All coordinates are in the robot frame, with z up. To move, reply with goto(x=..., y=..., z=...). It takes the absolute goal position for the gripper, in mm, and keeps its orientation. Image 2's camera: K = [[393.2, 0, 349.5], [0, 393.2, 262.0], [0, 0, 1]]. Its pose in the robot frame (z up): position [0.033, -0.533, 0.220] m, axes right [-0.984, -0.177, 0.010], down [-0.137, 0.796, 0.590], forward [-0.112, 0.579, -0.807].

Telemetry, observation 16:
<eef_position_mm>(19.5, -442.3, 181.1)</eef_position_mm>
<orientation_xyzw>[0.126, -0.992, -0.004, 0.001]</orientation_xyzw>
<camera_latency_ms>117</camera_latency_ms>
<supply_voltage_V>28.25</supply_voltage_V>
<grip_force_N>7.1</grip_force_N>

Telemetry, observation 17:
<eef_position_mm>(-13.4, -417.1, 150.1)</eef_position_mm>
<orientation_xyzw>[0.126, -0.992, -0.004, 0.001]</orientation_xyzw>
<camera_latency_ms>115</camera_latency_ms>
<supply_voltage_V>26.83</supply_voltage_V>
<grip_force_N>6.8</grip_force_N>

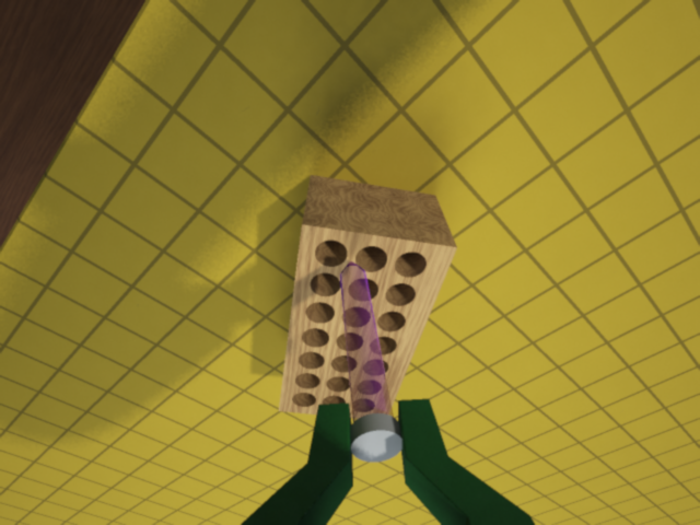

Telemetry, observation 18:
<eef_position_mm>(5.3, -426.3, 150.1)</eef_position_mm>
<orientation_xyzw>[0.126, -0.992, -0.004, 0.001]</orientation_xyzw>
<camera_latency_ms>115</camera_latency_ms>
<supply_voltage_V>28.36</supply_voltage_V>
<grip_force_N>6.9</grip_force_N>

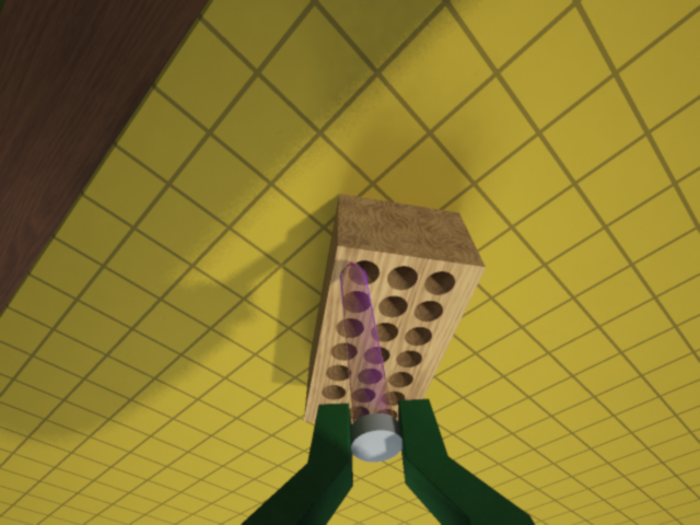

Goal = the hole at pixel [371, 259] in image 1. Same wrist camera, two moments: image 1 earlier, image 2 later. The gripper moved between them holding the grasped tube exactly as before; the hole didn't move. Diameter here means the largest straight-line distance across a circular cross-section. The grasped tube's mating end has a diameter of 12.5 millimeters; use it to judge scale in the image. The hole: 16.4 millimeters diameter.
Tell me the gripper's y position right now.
-426.3 mm
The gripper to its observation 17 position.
goto(x=-13.4, y=-417.1, z=150.1)
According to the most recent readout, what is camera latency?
115 ms
